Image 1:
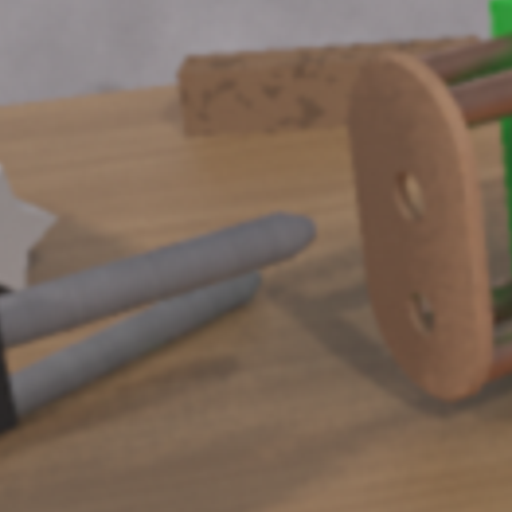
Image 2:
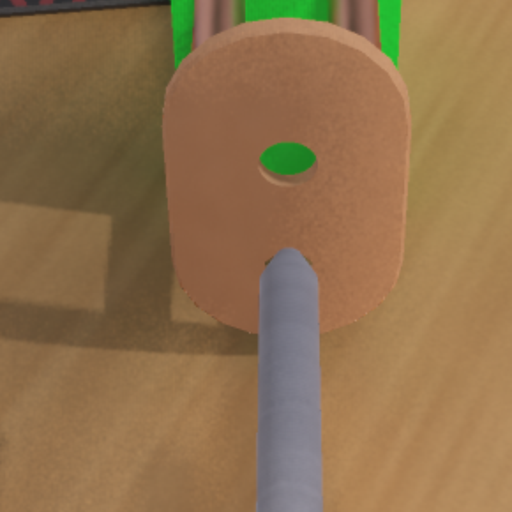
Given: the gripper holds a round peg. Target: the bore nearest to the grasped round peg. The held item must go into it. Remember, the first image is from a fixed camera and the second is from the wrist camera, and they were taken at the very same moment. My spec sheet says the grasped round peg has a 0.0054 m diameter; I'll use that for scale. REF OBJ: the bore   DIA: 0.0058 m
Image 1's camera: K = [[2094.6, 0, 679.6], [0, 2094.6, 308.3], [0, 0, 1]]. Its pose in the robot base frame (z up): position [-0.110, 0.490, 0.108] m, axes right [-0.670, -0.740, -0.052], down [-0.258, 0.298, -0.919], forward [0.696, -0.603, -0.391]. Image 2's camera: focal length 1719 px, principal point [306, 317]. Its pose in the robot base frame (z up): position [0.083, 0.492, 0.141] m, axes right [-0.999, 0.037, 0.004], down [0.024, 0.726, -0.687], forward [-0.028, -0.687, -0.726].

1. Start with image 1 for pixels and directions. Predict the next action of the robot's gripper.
It's lined up and straight, so guide it straight in.
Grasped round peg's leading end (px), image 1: [310, 227]
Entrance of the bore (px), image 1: [408, 196]
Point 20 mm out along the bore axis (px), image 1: [254, 245]
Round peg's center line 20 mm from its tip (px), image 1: [145, 278]
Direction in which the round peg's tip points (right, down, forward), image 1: [0.76, -0.29, 0.58]
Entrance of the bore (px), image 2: [288, 164]
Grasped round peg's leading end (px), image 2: [288, 257]
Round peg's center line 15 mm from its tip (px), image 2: [289, 379]
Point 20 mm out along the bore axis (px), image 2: [288, 312]
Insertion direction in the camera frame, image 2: [-0.01, -0.73, 0.69]
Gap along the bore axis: 13 mm
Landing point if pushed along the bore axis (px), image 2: [288, 164]
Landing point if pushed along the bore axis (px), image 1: [408, 196]
